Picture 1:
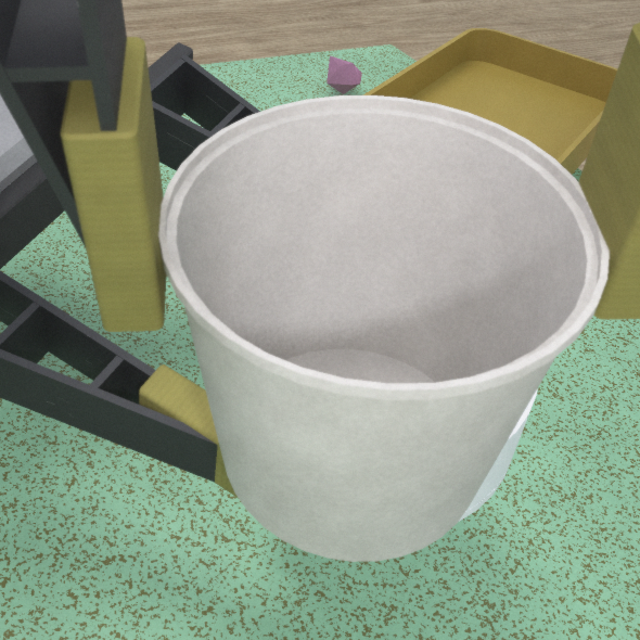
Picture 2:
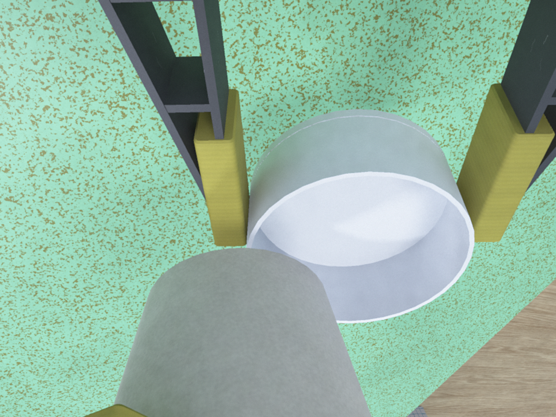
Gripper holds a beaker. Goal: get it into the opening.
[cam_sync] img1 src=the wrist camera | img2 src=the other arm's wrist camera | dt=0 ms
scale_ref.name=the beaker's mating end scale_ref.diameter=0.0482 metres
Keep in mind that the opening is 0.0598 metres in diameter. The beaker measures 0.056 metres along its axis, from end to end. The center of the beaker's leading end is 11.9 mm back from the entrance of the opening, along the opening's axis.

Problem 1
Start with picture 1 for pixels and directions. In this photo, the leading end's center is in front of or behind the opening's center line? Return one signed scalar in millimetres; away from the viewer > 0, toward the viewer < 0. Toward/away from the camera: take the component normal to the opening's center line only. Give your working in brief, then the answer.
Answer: Picture 1: leading end at (349, 444), opening at (394, 347)
Picture 2: leading end at (238, 310), opening at (358, 259)
Let g be the gap along the axis, d the offset away from picture 1's camera, and s the offset to the right in picture 1
s ≈ -6.0 mm
In picture 1 it looks -19.4 mm out along the axis: 0.6 g + 0.8 d + 0.02 s = -19.4
In picture 2 it looks 9.3 mm out along the axis: 0.76 g - 0.12 d + 0.64 s = 9.3
Solving: g = 12.1 mm, d = -33.1 mm
Answer: -33.1
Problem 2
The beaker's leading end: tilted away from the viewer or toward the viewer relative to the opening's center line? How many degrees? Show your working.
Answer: If it were straight, the beaker would be seen about 31° from end-on
It's seen about 36° from end-on
Its back end leans 36 - 31 = 5° away from the viewer, so its leading end points toward the viewer
Answer: 5 deg toward
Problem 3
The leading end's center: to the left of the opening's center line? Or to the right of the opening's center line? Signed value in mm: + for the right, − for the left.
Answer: -6.0
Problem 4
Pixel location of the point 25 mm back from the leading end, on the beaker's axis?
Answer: (361, 357)
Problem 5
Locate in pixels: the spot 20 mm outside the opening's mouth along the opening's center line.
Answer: (404, 289)
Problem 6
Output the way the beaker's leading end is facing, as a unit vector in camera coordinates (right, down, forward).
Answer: [0.01, 0.73, 0.68]
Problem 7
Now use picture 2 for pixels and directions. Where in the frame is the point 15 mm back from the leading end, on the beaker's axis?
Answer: (239, 359)
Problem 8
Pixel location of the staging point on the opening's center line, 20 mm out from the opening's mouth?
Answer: (367, 320)
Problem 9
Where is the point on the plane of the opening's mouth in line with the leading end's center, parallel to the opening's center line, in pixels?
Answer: (240, 276)
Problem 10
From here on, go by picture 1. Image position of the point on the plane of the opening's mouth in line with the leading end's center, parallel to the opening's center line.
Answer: (345, 475)
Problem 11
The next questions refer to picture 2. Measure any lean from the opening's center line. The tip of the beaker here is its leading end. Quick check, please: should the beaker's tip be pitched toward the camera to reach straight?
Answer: Yes
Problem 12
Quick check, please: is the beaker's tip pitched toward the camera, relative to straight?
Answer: No
